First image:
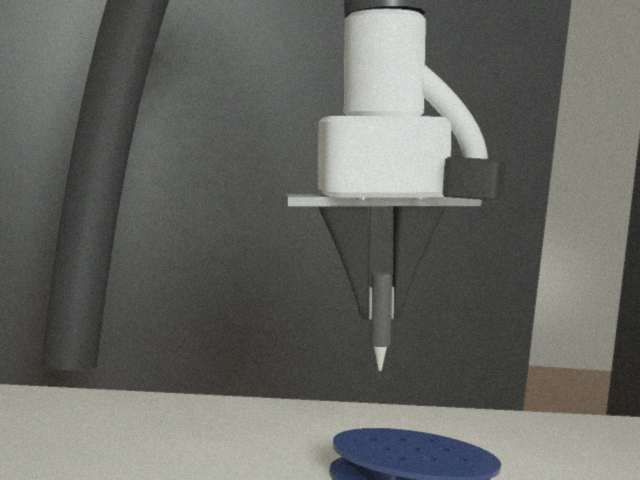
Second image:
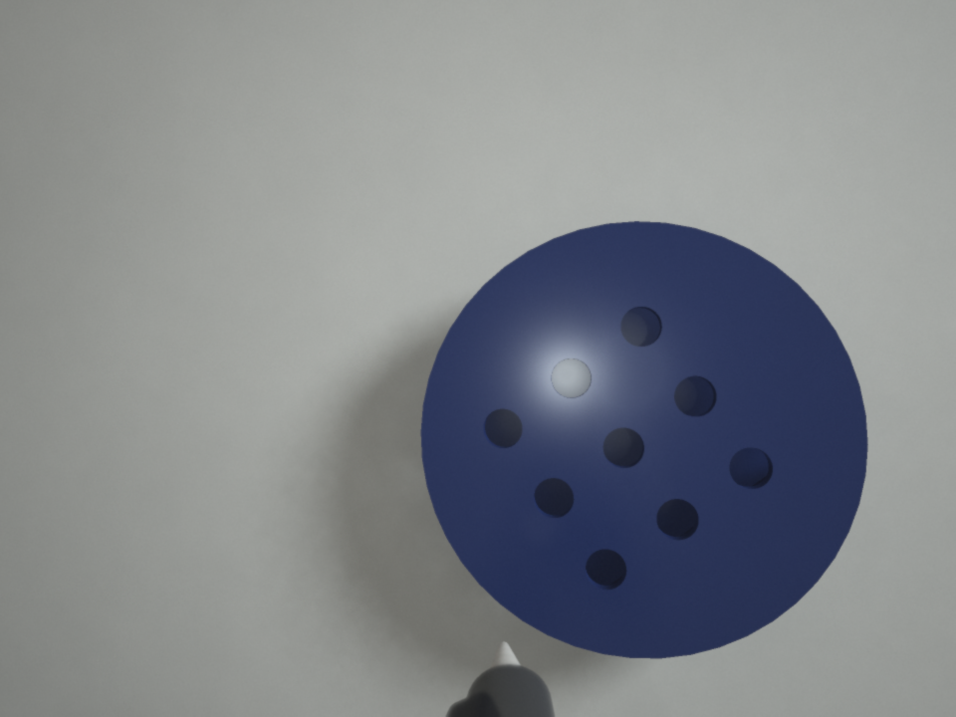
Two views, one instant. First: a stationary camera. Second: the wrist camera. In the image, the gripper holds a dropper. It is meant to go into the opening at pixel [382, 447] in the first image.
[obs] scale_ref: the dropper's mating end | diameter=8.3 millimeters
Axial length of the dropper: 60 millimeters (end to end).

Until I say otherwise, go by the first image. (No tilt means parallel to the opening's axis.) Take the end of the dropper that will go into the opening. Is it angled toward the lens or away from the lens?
Away from the lens
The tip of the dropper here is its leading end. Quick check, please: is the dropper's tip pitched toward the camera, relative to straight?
No
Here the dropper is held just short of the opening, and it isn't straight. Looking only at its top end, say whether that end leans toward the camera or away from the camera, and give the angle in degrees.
Toward the camera, 7°
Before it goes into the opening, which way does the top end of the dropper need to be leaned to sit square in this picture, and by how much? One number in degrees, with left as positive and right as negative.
-6°
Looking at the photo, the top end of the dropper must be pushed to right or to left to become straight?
right
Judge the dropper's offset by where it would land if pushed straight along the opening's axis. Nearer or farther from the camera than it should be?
farther
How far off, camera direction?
36.6 mm too far from the camera.
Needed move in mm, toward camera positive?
36.6 mm
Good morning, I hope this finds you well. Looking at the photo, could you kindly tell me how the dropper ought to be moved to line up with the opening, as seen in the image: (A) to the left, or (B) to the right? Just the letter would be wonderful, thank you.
B
